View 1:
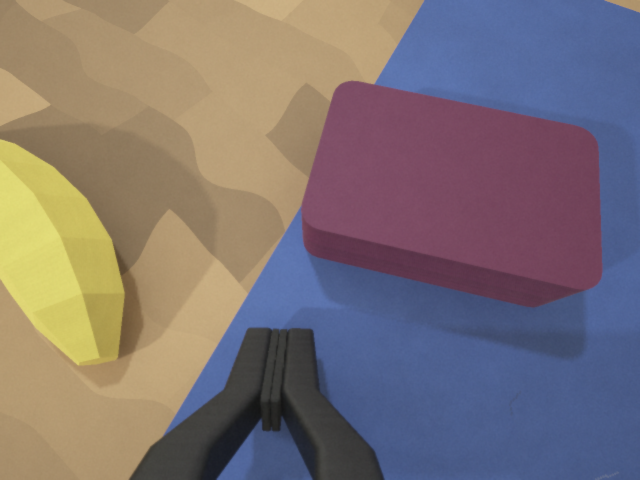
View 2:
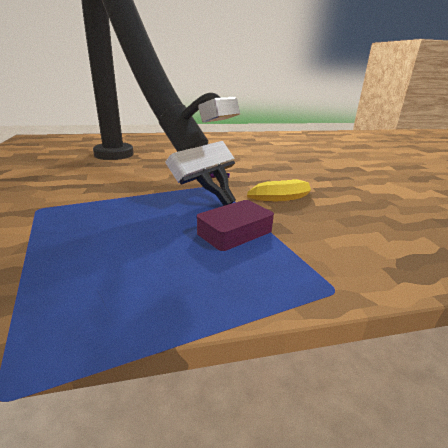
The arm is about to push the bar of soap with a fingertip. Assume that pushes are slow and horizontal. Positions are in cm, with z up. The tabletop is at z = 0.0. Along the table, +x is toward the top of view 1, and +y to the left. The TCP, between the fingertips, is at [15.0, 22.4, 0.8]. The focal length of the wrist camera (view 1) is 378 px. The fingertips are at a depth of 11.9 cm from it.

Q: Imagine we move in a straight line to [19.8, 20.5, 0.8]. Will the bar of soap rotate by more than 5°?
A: Yes.

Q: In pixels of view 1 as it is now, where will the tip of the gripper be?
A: [336, 204]

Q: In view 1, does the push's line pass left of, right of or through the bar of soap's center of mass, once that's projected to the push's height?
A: Left of it

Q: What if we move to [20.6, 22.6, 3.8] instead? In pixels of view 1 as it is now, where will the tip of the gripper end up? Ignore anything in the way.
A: [272, 132]
